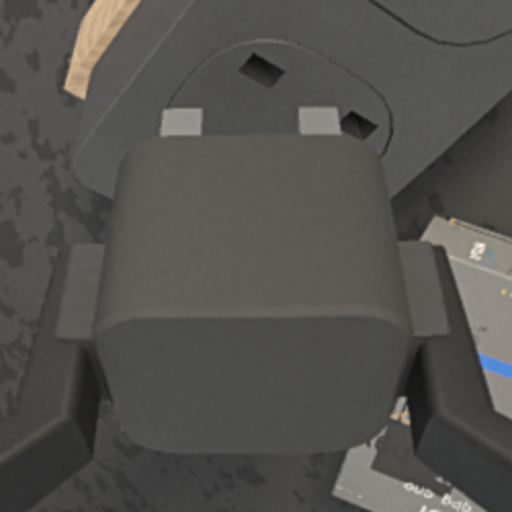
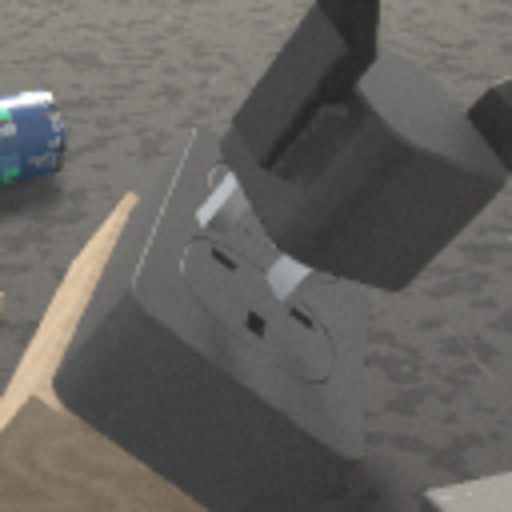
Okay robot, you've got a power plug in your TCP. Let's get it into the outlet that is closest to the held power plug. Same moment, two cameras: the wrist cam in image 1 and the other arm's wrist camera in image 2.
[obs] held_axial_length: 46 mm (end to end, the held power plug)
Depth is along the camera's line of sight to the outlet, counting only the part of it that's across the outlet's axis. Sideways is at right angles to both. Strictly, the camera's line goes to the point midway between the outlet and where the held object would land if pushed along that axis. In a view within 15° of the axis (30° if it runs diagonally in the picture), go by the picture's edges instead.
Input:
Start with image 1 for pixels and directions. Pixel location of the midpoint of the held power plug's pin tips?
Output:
(250, 157)
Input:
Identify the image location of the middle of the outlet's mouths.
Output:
(278, 133)
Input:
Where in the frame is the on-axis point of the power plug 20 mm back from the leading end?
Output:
(251, 246)
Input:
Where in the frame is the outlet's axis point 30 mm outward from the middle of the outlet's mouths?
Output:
(292, 258)
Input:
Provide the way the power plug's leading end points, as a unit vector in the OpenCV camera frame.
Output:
[-0.01, -0.63, 0.77]
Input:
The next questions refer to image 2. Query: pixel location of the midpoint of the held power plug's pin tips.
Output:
(263, 267)
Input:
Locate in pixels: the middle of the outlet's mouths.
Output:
(259, 308)
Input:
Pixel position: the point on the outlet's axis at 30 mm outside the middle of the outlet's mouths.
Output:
(352, 208)
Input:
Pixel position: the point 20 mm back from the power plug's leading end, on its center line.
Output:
(324, 198)
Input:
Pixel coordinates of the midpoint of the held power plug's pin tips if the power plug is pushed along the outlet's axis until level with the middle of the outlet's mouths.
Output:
(237, 296)
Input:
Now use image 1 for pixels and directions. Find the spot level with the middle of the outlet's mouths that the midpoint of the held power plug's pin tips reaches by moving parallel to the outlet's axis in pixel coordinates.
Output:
(248, 125)
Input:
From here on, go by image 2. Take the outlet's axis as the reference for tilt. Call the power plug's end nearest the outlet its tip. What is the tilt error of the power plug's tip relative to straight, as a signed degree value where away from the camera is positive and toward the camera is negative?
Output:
+2.1°
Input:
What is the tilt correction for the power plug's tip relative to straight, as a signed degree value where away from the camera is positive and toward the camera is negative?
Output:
-2.1°
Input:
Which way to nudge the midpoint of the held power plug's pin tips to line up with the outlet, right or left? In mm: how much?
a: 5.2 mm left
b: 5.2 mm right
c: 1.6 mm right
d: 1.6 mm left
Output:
b
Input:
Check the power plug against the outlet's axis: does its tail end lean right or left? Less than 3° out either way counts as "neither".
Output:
neither
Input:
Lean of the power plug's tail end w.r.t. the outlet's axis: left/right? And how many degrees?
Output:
0.7° left
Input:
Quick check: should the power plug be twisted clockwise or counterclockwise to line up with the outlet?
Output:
clockwise
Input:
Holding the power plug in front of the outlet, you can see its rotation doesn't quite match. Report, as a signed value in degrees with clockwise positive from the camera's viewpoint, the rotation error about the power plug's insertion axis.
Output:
-36.6 degrees
